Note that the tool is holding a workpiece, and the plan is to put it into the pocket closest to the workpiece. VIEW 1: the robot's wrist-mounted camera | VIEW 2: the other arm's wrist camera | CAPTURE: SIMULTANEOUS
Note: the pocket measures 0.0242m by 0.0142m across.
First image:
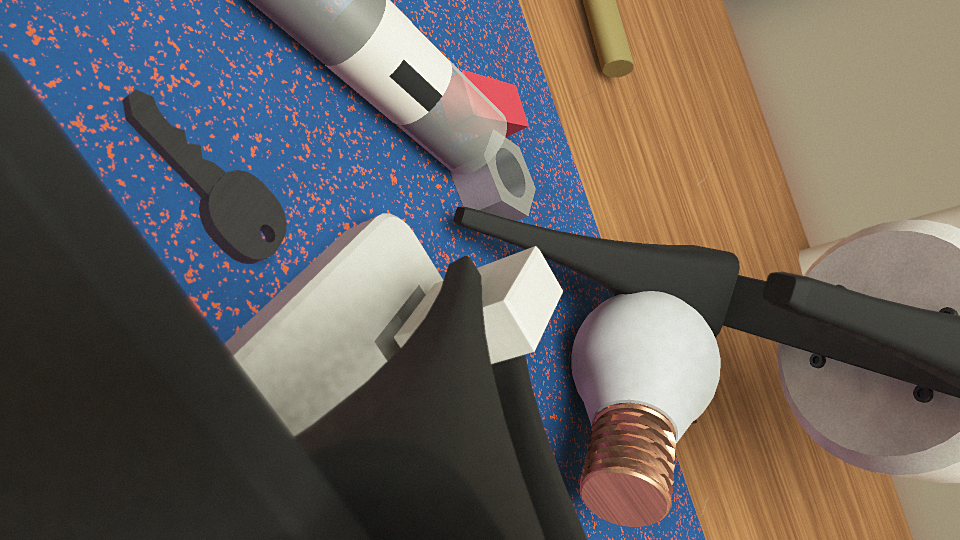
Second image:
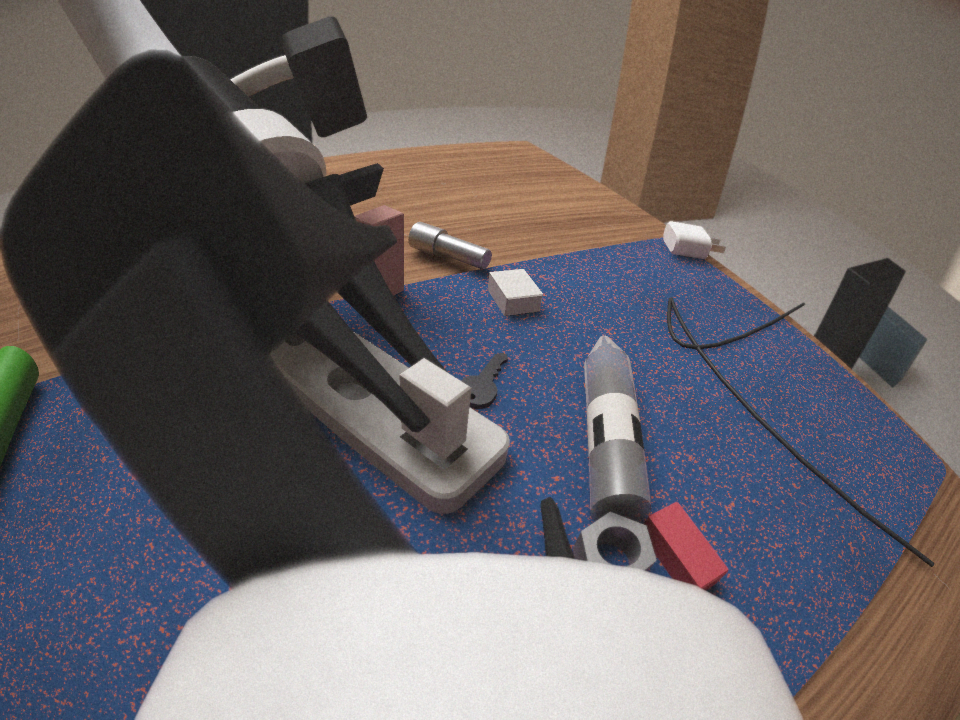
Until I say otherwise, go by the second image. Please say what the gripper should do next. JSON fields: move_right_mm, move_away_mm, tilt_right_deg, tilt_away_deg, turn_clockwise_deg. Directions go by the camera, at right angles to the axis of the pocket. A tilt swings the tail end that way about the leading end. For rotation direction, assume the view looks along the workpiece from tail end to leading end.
{"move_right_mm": 0.2, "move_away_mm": -0.1, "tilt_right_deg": 0, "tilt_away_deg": 0, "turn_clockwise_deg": 0}
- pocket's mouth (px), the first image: (413, 336)
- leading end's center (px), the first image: (427, 332)
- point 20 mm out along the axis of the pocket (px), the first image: (483, 313)
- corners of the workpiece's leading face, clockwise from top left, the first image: (432, 288), (456, 326), (421, 379), (394, 339)
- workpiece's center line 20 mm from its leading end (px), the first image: (498, 308)
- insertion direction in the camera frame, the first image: [-0.80, 0.30, 0.52]
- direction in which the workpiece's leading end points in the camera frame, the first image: [-0.80, 0.30, 0.52]
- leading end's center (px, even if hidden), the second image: (433, 436)
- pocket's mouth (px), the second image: (433, 442)
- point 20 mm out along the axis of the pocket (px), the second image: (434, 408)
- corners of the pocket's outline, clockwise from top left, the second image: (399, 436), (423, 417), (468, 448), (444, 470)
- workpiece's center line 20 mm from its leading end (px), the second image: (434, 400)
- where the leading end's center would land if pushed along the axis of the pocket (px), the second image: (433, 442)
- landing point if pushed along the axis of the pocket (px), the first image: (413, 336)
